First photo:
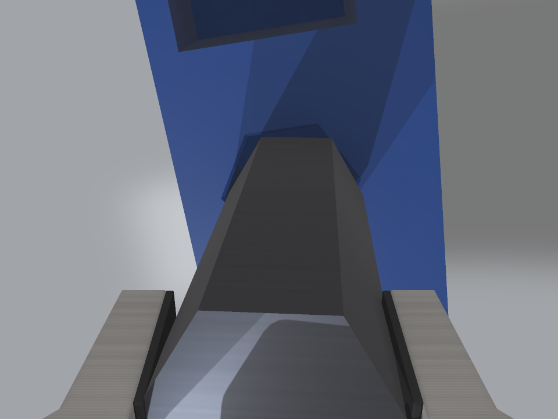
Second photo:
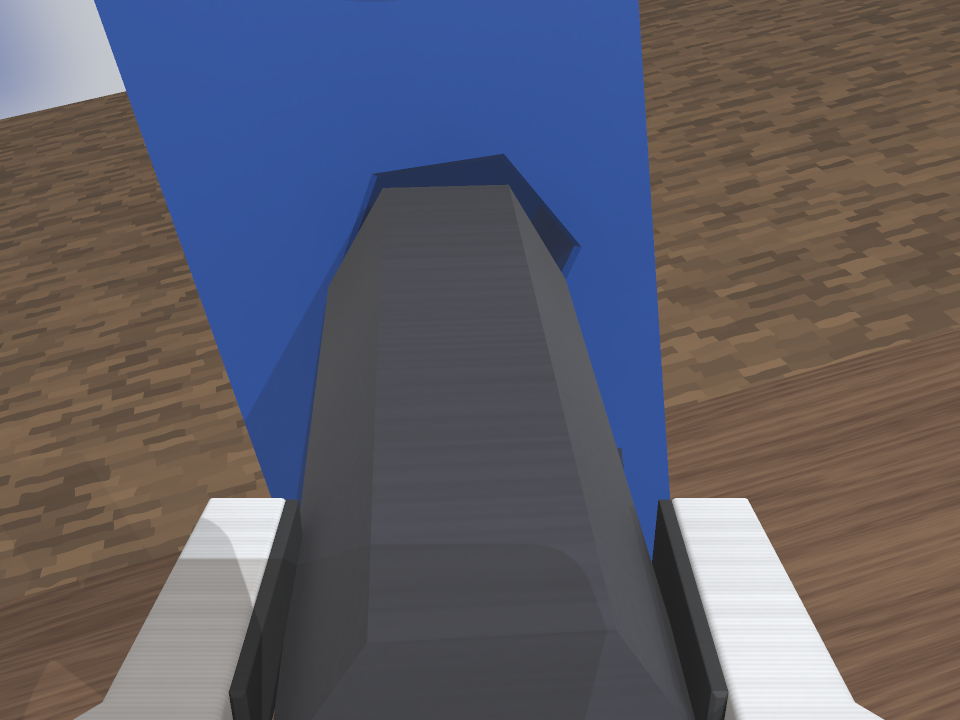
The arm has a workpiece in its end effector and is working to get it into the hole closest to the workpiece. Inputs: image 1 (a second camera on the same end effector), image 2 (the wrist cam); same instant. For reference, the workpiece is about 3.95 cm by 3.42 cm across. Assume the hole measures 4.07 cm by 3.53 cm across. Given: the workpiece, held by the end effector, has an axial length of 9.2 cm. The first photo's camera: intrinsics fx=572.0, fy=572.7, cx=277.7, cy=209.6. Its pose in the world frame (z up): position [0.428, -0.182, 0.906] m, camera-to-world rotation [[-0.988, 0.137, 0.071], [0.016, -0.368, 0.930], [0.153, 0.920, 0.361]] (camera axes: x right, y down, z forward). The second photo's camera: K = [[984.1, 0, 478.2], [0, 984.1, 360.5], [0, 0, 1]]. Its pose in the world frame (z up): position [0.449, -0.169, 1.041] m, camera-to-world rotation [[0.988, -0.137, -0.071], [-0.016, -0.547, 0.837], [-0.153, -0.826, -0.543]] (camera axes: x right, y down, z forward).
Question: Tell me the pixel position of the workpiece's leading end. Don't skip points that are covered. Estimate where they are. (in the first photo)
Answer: [295, 194]
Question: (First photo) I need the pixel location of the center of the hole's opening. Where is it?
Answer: [290, 188]
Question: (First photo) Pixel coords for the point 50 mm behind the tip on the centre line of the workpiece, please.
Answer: [286, 276]
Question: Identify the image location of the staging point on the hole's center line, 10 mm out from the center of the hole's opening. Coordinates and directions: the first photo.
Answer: [290, 200]
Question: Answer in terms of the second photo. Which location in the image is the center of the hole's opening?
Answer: [456, 265]
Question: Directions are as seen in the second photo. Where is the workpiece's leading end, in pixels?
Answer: [447, 282]
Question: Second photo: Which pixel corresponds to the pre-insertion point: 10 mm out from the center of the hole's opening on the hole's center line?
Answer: [456, 294]
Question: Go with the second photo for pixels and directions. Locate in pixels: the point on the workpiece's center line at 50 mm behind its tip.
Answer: [464, 472]
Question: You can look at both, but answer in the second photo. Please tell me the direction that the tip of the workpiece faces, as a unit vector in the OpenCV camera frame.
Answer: [-0.07, -0.54, 0.84]
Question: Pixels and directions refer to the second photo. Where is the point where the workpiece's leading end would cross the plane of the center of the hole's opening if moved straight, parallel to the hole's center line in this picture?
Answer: [448, 266]
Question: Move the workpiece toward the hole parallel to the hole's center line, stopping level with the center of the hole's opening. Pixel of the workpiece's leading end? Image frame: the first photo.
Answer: [295, 187]
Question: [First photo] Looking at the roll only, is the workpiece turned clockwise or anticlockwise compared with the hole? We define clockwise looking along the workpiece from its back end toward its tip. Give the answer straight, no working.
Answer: Clockwise
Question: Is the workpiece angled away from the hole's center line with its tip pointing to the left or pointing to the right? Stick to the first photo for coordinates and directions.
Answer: Right
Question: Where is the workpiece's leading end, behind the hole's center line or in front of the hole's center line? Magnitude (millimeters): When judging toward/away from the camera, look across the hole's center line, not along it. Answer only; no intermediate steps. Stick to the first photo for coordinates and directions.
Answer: In front, 0.2 mm
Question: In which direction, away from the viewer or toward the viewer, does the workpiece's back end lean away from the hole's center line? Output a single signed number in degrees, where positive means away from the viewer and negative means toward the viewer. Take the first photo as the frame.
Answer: 0
